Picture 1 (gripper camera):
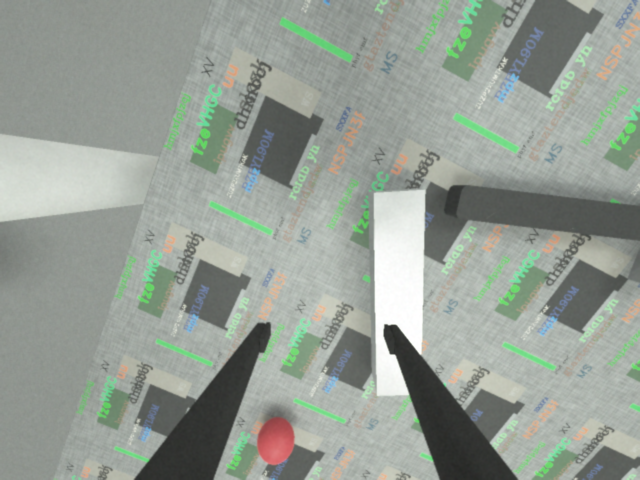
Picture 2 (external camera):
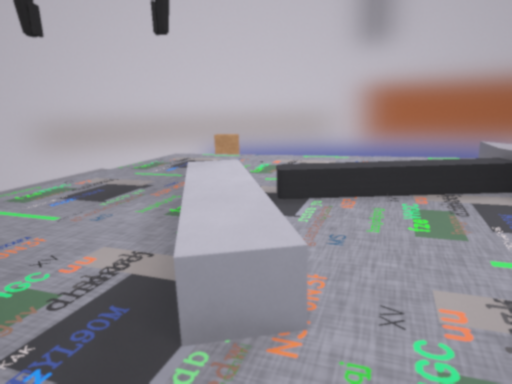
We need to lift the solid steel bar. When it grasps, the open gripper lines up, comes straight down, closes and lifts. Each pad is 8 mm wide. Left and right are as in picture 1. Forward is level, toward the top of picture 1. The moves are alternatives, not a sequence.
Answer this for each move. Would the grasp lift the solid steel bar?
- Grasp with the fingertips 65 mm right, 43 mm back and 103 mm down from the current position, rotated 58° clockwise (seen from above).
No.
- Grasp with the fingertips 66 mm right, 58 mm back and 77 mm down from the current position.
No.
